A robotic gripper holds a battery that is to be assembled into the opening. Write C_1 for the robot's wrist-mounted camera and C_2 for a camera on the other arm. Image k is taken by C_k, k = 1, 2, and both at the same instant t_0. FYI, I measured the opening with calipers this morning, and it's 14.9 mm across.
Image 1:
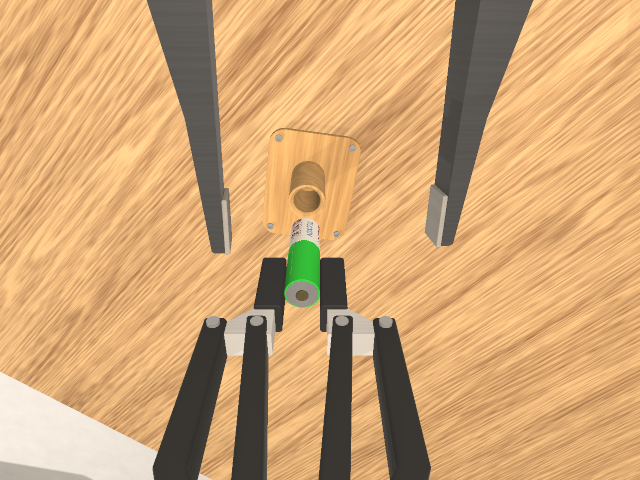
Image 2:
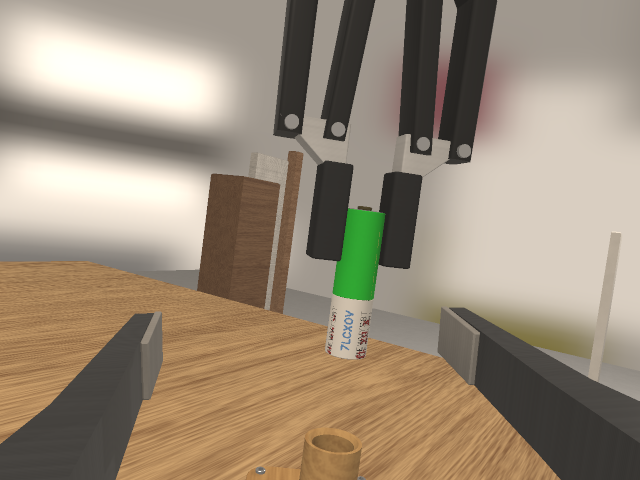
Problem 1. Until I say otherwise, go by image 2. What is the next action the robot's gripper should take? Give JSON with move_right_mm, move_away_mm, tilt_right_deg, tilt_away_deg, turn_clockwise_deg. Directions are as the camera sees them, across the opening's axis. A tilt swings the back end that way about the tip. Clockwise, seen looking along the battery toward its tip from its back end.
{"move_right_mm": 0.1, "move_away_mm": 0.0, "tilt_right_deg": 0, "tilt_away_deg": 0, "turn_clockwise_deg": 0}
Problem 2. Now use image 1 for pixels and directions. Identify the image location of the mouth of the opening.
(306, 201)
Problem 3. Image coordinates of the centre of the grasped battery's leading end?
(305, 230)
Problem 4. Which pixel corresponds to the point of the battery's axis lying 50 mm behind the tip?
(302, 294)
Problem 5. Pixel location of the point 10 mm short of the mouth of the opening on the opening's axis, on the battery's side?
(306, 210)
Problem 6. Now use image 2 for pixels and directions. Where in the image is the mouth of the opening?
(333, 440)
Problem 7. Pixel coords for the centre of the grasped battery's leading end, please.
(345, 353)
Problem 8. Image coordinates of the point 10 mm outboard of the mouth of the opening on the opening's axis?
(337, 412)
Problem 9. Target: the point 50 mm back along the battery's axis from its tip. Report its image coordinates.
(364, 210)
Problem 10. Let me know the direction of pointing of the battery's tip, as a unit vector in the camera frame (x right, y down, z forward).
[-0.13, 0.99, 0.05]
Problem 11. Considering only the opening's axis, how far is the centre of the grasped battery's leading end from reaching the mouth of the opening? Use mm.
30.9 mm
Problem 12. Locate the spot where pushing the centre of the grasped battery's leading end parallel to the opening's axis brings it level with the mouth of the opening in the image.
(333, 440)
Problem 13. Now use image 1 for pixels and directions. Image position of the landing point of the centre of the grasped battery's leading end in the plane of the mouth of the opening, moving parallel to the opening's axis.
(307, 201)
